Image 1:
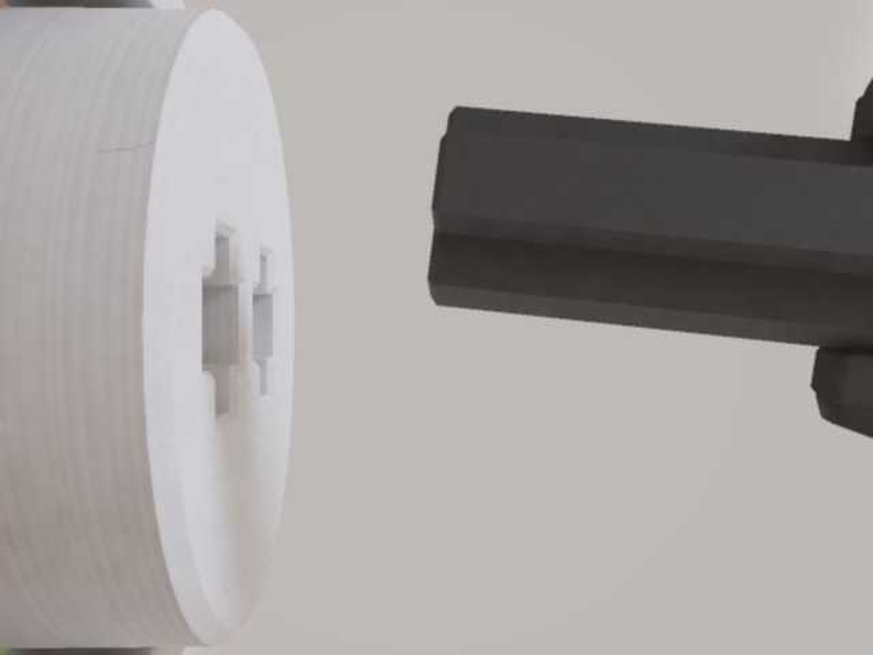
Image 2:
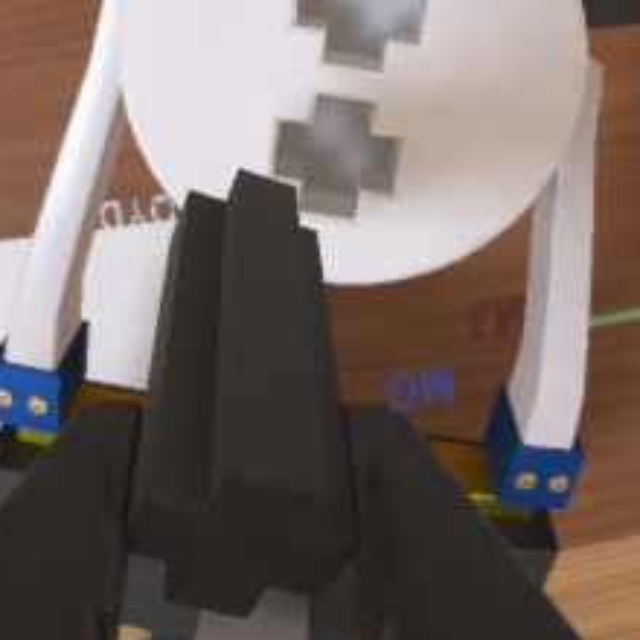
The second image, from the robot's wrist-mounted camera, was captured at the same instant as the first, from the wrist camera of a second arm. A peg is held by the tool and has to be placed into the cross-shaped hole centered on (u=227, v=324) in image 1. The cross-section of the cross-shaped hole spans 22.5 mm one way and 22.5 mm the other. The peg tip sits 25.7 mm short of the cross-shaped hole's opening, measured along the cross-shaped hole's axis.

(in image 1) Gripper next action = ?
Swing the peg's rear end 6° toward the top of the picture and 6° away from the viewer, pivoting on its tip. Twist it 13° anticlockwise, as seen from its rear end. Move the peg 14 mm toward the bottom of the picture and 6 mm away from the viewer. Then guide it straight in.
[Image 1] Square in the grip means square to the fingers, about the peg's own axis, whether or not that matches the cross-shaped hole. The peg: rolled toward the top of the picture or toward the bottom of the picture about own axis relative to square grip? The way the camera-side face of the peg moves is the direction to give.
up
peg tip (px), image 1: (439, 207)
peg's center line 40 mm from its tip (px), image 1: (796, 242)
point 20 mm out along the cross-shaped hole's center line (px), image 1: (390, 324)
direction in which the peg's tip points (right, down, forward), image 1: [-0.99, -0.11, 0.08]
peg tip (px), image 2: (243, 232)
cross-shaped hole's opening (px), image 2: (336, 159)
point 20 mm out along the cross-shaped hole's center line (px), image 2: (336, 195)
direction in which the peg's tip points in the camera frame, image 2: [-0.01, -0.37, 0.93]
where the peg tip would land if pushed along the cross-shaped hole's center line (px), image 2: (257, 181)
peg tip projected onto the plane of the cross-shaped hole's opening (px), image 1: (214, 206)
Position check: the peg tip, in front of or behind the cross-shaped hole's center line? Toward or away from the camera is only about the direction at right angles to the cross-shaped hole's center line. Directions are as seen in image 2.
behind
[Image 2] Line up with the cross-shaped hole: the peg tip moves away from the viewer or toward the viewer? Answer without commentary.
toward
